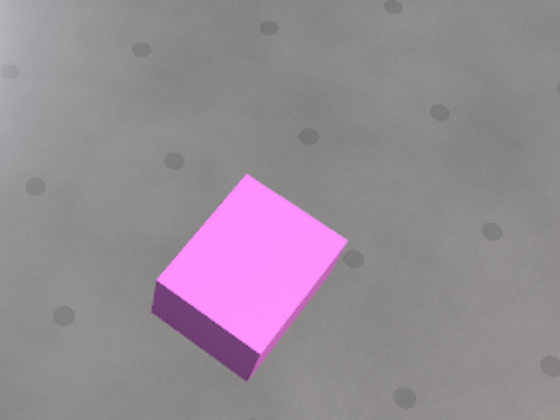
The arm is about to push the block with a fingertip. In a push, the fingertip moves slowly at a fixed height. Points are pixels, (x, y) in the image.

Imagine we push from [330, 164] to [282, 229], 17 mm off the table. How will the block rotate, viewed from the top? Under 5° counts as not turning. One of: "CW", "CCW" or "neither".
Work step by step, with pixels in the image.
In the image, it goes mostly down.
The center of mass is at [247, 277]. Projected to the push's height, it's at [249, 271].
The push's line passes through the center of mass.
Pushing down, through the center of mass, slides it with almost no turn.
Answer: neither
